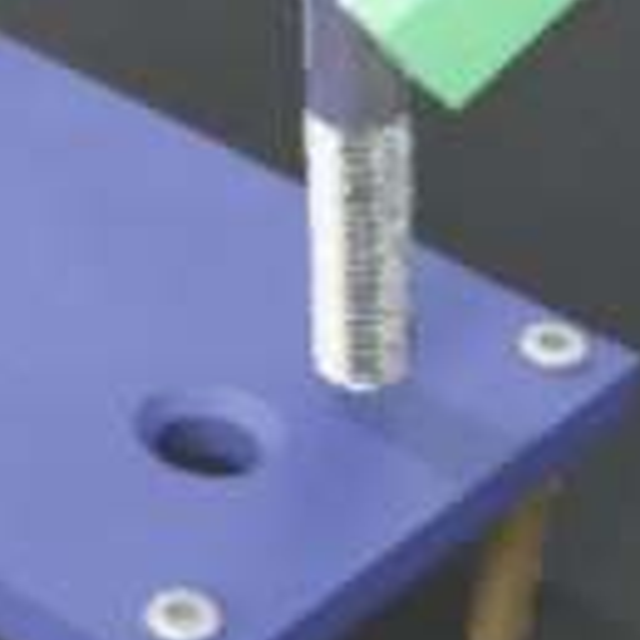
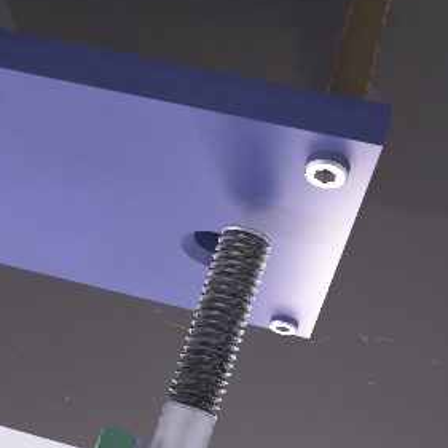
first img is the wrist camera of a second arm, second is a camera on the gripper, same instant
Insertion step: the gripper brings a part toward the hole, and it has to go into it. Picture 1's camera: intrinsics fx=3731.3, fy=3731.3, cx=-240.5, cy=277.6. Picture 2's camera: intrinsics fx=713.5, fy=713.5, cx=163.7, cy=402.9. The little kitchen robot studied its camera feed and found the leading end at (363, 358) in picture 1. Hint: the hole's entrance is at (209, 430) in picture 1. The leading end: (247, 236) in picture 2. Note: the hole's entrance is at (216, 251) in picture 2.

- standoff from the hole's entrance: 3 mm
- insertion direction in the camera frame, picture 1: [-0.04, 0.82, 0.58]
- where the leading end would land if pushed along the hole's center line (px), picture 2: (253, 216)
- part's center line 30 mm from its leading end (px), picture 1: (357, 70)
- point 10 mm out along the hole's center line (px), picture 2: (200, 305)
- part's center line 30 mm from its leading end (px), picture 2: (183, 431)
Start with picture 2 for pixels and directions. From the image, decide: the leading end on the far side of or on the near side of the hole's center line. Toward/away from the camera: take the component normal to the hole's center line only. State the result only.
near side
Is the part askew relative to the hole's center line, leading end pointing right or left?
right
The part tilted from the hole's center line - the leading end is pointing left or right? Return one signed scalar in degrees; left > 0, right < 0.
-2
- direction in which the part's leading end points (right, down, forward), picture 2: [0.31, -0.95, 0.07]
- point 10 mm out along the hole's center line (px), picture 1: (223, 330)
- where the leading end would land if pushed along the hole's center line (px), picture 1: (358, 390)
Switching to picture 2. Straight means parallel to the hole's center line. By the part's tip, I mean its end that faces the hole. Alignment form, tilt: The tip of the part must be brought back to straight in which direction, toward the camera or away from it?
The tip must be brought back 10° away from the camera.
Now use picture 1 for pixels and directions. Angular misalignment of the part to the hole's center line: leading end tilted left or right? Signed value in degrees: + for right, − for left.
8
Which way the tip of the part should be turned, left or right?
It should be turned to the left.
